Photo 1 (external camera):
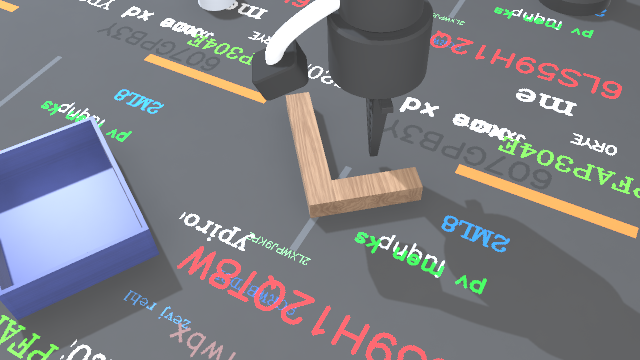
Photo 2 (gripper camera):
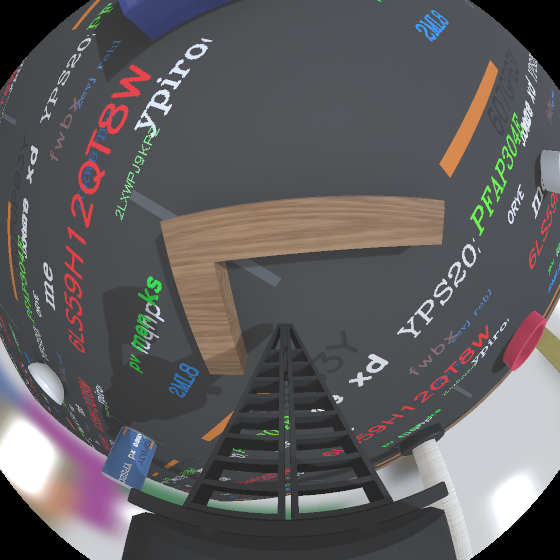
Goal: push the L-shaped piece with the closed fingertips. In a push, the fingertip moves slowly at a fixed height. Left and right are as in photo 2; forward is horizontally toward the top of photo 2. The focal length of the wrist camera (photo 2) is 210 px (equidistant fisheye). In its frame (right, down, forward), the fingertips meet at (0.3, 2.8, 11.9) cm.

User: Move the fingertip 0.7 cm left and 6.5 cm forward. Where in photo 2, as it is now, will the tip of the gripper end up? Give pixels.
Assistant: (271, 212)

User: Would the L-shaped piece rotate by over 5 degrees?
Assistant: No

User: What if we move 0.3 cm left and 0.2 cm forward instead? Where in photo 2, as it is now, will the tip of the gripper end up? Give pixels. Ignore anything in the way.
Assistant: (280, 325)

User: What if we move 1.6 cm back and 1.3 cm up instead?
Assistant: (284, 363)
